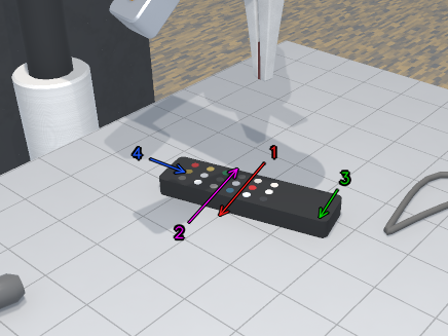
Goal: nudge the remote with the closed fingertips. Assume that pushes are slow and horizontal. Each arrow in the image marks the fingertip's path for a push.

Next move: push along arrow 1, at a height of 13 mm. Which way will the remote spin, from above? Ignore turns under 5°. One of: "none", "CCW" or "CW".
CCW
